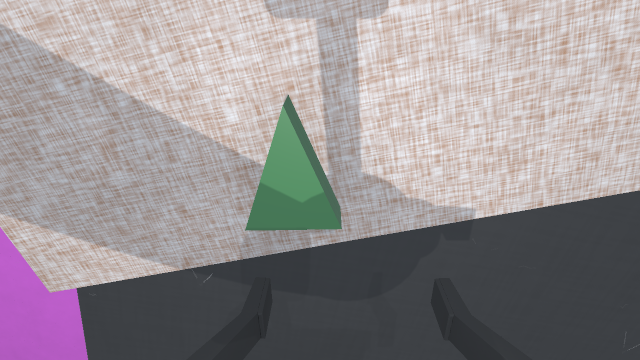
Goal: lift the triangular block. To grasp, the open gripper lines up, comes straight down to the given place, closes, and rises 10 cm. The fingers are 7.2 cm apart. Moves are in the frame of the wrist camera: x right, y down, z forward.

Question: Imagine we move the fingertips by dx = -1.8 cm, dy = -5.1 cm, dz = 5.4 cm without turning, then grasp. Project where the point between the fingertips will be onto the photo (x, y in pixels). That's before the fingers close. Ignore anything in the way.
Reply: (314, 176)

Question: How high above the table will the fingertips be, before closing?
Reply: 1.3 cm

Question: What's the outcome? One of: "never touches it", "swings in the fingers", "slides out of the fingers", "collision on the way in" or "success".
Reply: success

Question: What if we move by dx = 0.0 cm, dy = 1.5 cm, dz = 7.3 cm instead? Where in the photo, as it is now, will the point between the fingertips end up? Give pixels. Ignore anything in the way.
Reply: (341, 277)

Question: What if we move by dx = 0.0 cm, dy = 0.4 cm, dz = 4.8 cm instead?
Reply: (343, 271)
